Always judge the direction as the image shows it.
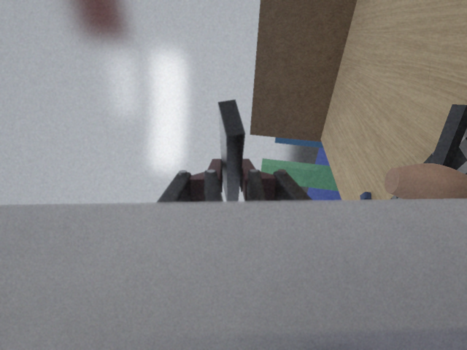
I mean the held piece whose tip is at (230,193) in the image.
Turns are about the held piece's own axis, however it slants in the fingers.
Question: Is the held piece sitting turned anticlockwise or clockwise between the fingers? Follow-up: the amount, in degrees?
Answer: Anticlockwise, 10.6 degrees
